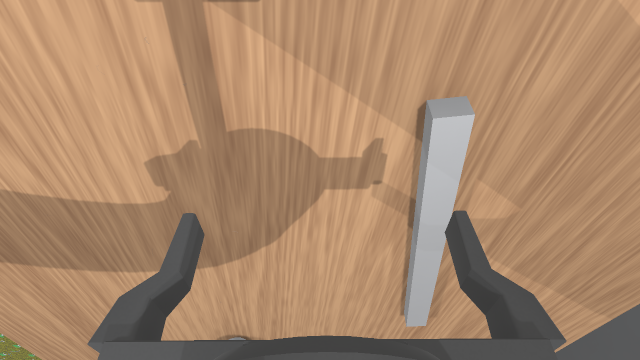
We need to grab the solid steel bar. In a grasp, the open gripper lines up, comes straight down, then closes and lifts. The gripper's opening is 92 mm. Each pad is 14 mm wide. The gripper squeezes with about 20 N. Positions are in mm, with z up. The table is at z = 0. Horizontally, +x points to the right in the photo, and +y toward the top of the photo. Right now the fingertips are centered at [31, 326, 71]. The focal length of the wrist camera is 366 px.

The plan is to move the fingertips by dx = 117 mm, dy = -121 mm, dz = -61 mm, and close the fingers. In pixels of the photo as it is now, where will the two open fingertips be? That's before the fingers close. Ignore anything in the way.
[420, 251] and [547, 250]

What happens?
A finger hits the solid steel bar on the way in.
